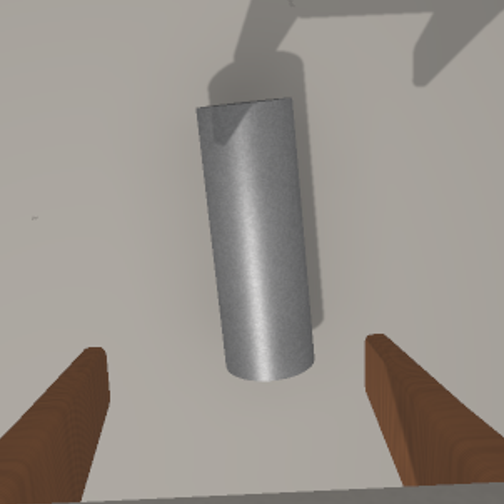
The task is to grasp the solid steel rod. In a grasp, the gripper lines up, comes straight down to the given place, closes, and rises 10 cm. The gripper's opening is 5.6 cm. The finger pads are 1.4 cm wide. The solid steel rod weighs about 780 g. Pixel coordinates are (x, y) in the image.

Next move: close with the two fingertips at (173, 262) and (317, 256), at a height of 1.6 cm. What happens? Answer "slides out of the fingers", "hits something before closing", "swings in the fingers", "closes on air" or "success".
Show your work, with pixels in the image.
Way in: clear.
The fingers overlap it by 1.9 cm from their tips.
Width at the pads: 3.5 cm
Once gripped, the pads press on it head-on.
Weight: about 780 g
Center of mass: (257, 237), 0.9 cm horizontally from the middle of where it's gripped
The pads can hold that.
Answer: success
